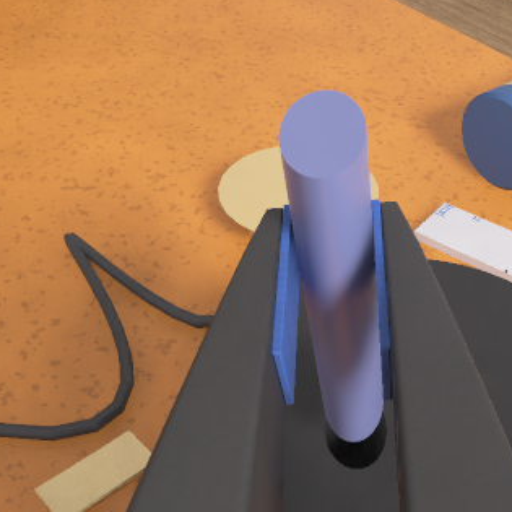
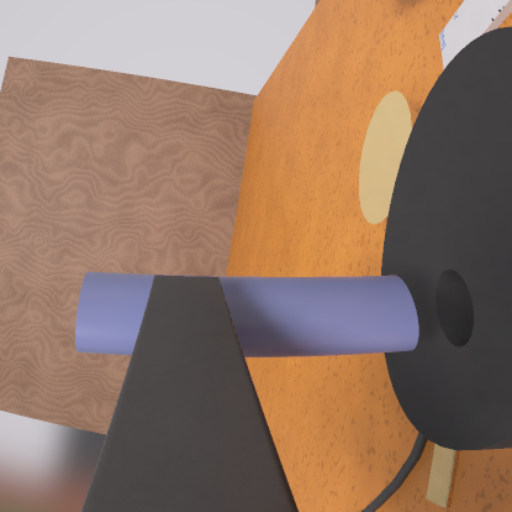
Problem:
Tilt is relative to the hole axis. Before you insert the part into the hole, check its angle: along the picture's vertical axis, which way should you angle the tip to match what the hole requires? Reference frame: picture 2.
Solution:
Down
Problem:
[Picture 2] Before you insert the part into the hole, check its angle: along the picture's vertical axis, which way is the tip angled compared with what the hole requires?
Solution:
Up
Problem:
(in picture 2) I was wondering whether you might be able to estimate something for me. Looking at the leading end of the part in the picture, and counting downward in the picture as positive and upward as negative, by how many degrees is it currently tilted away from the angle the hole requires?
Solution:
-8°
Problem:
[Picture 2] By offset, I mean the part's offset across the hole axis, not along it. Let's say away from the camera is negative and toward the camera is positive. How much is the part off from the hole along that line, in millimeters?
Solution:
+1.0 mm
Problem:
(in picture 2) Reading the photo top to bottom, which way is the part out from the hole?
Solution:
Toward the bottom
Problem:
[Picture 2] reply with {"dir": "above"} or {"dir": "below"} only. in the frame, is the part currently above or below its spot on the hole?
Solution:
{"dir": "below"}
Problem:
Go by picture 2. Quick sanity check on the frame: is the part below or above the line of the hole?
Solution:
Below
